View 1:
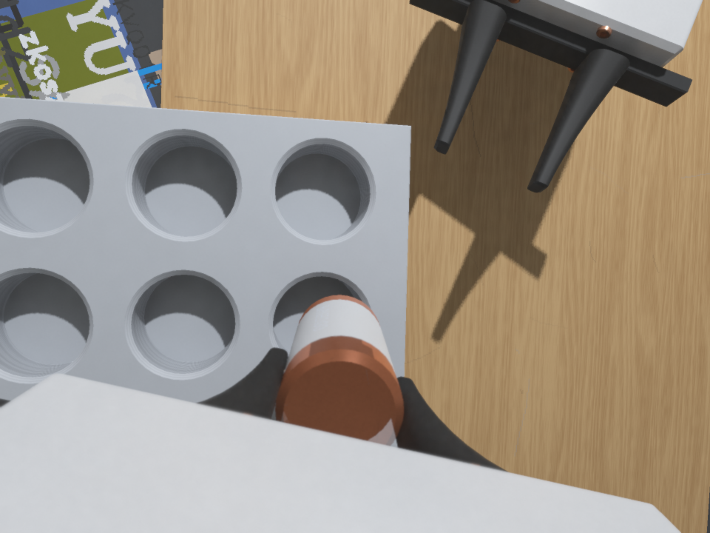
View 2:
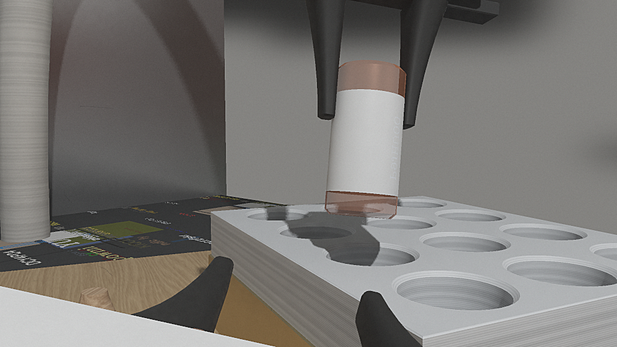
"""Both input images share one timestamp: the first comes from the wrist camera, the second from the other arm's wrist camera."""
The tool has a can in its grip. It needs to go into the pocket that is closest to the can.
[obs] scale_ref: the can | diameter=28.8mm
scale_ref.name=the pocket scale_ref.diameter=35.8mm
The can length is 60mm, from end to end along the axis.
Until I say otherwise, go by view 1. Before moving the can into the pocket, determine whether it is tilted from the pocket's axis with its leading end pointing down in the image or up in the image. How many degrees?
Up, 6°
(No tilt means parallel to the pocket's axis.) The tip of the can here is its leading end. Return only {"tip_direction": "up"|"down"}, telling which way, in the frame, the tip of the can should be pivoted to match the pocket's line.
{"tip_direction": "down"}
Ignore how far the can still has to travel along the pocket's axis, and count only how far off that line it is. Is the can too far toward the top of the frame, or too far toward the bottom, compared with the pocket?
Too far toward the bottom
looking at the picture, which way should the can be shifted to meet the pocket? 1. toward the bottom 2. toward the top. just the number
2
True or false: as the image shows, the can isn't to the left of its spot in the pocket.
True
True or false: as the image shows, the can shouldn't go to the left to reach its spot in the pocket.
False
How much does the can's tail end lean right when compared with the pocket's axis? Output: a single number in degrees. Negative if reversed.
-9
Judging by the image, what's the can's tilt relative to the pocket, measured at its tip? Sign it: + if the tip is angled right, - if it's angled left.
9°
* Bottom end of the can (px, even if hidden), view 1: (338, 334)
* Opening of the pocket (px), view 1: (321, 324)
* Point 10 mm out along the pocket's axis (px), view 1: (324, 328)
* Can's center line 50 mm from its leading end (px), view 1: (339, 395)
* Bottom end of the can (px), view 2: (359, 216)
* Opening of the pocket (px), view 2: (370, 252)
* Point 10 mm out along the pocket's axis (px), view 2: (370, 228)
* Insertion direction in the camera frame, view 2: [0.00, 1.00, 0.10]
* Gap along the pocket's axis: 15.0 mm
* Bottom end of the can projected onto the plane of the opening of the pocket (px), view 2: (359, 253)
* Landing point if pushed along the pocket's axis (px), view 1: (332, 327)
